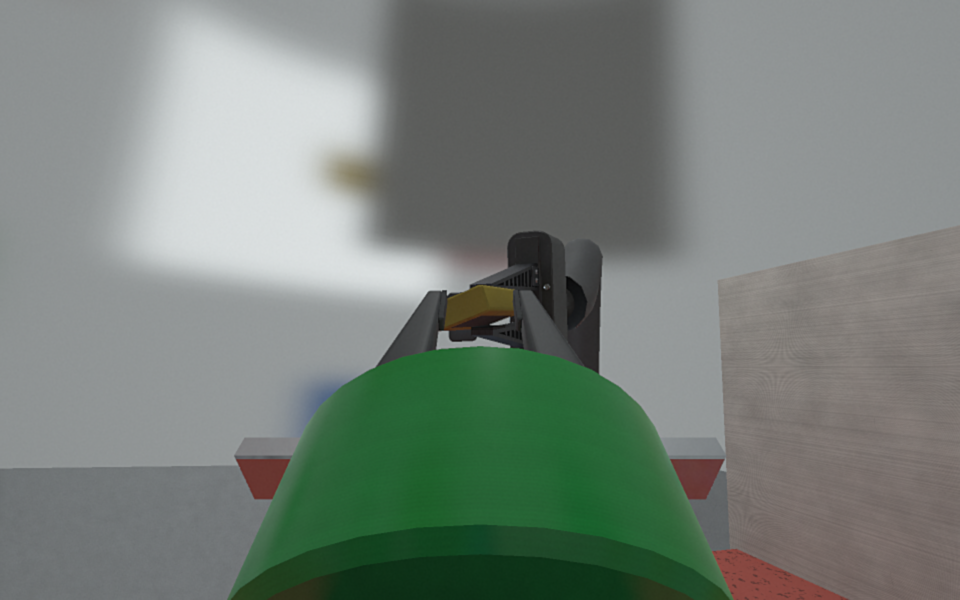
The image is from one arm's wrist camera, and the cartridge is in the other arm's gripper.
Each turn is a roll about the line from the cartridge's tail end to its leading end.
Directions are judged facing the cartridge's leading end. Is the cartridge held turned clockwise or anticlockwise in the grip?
Anticlockwise

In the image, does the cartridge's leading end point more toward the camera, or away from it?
Toward
